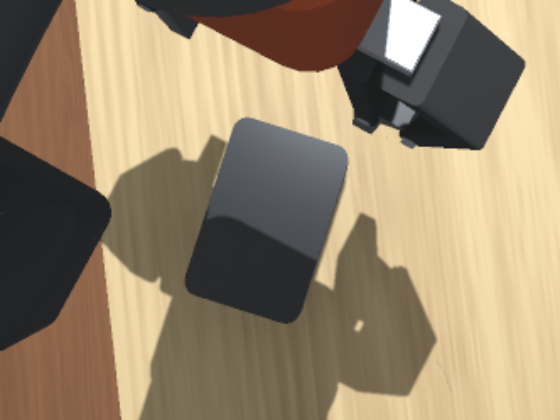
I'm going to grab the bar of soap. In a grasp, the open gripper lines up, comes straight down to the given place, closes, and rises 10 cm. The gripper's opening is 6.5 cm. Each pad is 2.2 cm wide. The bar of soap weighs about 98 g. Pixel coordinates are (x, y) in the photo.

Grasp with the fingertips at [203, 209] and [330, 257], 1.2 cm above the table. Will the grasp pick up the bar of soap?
Yes
